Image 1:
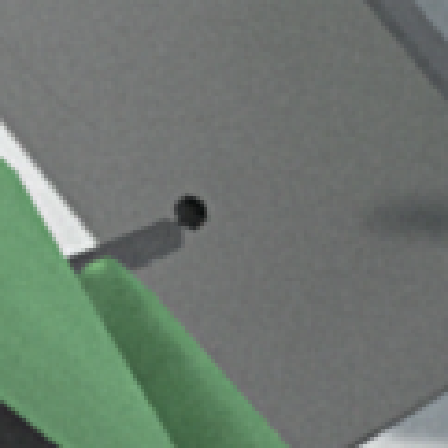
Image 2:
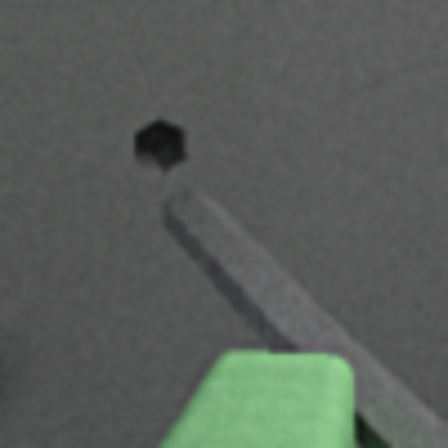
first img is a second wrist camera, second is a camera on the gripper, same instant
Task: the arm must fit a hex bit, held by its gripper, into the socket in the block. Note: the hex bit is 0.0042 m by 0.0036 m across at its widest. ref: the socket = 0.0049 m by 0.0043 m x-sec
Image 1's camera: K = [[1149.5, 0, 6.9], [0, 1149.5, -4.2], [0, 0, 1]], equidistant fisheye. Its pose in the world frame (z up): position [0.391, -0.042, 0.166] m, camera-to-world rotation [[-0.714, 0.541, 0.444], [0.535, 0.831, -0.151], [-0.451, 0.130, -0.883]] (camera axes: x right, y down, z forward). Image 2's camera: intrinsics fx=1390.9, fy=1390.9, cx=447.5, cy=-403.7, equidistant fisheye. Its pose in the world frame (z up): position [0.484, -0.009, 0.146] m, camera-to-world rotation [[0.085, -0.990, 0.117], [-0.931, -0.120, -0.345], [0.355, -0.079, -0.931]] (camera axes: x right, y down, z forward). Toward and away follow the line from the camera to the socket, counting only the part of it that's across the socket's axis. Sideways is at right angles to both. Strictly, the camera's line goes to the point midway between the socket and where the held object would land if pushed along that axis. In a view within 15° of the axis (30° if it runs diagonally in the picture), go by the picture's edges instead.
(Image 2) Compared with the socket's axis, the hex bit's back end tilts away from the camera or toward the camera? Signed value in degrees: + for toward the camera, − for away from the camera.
-7

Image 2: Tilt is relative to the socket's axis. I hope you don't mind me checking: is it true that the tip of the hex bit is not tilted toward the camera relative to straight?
No

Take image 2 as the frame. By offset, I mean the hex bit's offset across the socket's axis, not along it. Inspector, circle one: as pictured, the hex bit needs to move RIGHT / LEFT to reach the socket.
Right

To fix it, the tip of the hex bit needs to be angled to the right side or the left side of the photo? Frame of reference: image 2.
It needs to be angled to the right side.

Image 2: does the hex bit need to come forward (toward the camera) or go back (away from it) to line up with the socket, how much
forward, 1.3 mm
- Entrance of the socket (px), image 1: (190, 212)
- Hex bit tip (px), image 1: (169, 236)
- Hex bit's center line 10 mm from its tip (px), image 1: (134, 251)
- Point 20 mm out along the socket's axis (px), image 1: (133, 267)
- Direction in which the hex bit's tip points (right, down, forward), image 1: [0.50, 0.03, 0.87]
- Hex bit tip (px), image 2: (186, 209)
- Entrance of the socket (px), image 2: (160, 146)
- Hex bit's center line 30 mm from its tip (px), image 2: (369, 402)
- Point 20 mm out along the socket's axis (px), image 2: (209, 231)
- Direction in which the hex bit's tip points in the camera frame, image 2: [-0.49, 0.01, 0.87]
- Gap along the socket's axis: 11.5 mm
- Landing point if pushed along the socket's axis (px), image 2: (160, 162)
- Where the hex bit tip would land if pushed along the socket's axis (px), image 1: (199, 206)

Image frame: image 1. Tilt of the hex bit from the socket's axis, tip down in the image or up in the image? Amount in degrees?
Down, 9 degrees

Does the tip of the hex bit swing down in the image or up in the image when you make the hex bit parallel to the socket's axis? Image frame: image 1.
Up
